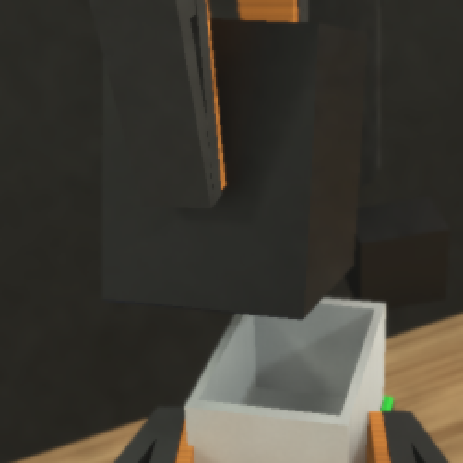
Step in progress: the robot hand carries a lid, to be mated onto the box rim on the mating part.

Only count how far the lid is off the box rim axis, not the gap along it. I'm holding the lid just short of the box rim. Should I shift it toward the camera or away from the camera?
I should shift it toward the camera.
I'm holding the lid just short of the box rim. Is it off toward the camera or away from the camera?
It's off away from the camera.
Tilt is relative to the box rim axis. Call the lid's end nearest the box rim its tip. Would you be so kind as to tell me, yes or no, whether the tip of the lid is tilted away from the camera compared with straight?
No
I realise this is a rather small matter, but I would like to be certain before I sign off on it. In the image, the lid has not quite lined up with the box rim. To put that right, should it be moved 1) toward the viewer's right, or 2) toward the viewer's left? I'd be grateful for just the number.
1
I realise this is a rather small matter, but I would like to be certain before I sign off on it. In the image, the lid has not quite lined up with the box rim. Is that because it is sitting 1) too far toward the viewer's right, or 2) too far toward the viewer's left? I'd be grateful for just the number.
2
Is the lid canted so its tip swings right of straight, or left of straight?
Left
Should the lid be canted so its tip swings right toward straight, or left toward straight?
Right
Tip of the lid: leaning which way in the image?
Left
